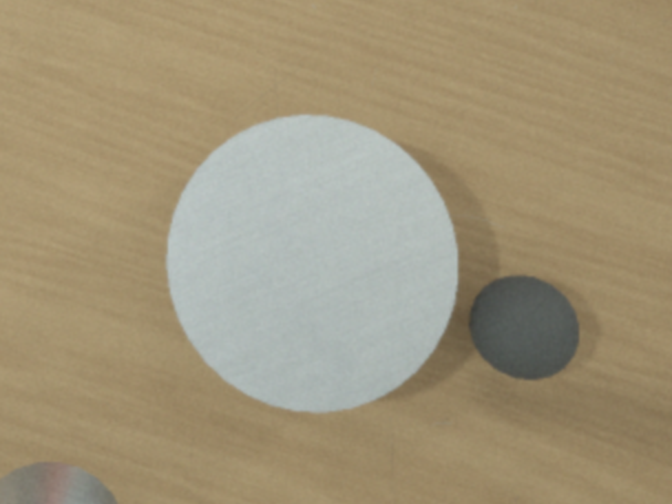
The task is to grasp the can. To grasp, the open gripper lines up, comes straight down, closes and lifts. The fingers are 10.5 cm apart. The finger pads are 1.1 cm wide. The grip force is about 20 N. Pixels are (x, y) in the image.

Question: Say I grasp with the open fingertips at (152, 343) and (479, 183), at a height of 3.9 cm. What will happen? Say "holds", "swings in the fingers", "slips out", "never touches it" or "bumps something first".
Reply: never touches it
